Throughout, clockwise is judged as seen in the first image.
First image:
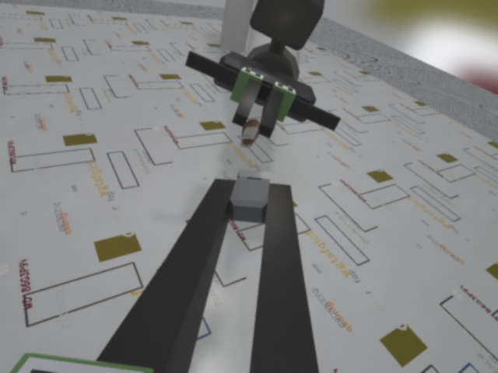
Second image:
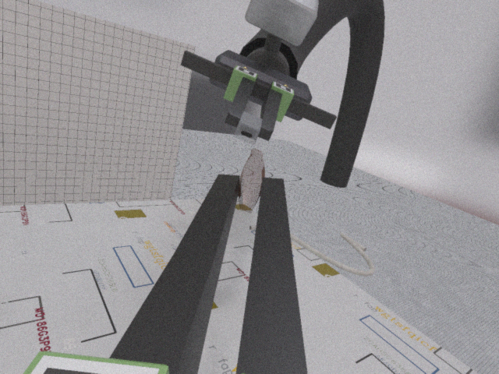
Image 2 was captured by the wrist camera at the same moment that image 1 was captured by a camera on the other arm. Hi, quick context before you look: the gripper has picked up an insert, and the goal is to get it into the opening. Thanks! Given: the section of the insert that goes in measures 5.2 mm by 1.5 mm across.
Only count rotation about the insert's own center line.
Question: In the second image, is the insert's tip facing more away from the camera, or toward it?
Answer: away
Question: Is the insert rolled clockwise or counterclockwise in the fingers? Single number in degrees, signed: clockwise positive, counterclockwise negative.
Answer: -21
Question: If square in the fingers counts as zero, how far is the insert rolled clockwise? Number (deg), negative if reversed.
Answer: -21
